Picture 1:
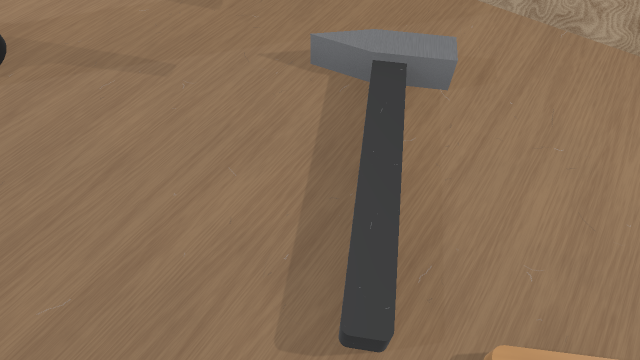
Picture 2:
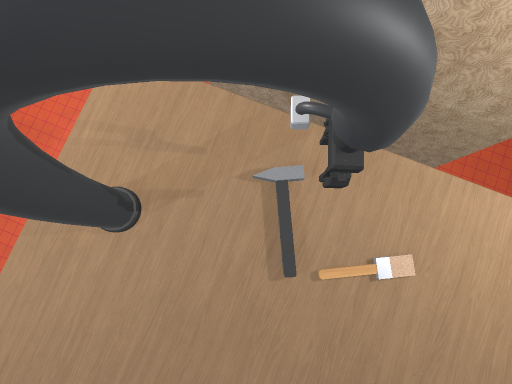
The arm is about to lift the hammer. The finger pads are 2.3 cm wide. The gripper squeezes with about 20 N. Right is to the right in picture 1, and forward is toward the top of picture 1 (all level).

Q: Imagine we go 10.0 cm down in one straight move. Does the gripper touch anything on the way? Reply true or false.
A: false
